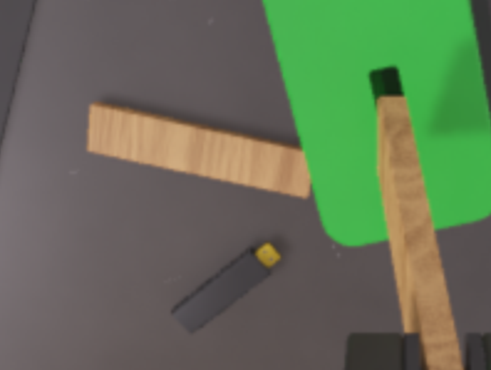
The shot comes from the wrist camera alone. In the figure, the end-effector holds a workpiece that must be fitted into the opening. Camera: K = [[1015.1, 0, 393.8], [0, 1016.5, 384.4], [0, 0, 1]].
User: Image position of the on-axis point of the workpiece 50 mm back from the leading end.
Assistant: (424, 312)
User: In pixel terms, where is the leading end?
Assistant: (390, 132)
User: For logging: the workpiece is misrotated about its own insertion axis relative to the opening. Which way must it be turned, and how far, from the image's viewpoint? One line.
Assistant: counterclockwise 12 degrees
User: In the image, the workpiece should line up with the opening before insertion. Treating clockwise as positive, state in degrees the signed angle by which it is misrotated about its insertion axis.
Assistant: +12°
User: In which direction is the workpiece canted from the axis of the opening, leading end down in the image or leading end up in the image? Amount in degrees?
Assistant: Up, 21 degrees
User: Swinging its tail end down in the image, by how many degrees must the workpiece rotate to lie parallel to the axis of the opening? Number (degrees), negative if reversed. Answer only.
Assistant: -21
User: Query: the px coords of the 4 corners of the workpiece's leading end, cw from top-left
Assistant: (381, 98), (402, 97), (400, 165), (380, 166)
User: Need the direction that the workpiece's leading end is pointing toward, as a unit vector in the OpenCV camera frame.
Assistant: [-0.11, -0.75, 0.65]
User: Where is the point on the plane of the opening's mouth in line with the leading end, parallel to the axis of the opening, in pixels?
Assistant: (391, 117)
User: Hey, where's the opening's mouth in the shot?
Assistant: (392, 111)
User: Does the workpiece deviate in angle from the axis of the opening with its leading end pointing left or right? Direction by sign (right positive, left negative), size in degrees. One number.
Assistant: -7
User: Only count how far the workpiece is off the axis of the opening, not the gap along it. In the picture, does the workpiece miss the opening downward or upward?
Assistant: It misses downward in the picture.
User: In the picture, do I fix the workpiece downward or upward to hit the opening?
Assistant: Fix it upward in the picture.
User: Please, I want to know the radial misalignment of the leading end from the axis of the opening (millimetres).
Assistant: 1.3 mm
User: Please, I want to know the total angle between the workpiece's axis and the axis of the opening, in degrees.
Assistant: 22 degrees
